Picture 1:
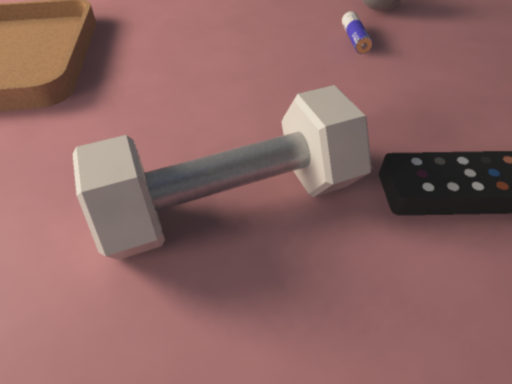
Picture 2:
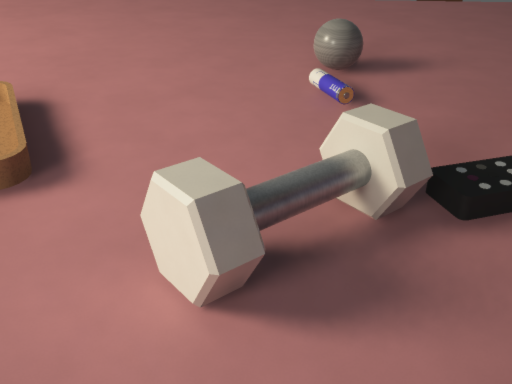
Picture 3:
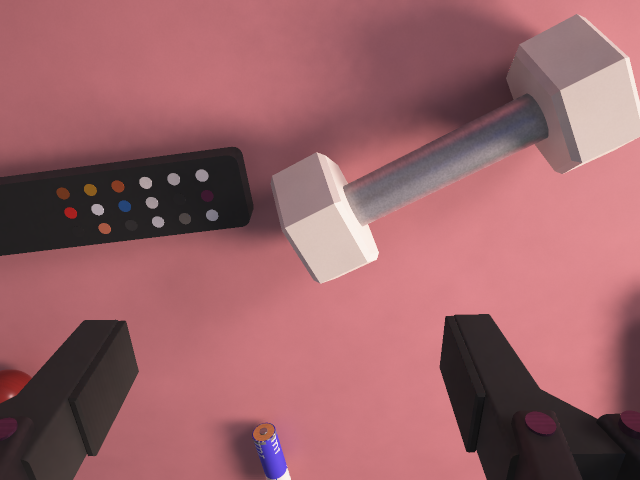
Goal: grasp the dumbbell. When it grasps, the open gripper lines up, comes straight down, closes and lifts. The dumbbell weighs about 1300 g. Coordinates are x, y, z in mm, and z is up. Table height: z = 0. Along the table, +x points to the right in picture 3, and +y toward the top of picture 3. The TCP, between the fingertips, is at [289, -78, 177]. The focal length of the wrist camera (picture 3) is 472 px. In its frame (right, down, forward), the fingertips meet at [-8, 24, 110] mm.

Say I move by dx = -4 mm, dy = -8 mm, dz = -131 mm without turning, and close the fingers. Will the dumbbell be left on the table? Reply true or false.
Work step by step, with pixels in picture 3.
Open fingertips: [223, 186] and [370, 183]
Their height above the table: 46 mm
Way in: clear.
The fingers overlap it by 15 mm from their tips.
They meet a corner or a slope.
That's too steep for friction to hold.
Answer: true

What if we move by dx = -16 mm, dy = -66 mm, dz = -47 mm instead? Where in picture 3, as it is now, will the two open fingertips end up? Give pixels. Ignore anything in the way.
[166, 401] and [352, 399]

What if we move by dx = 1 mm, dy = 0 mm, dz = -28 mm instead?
[169, 283] and [421, 279]
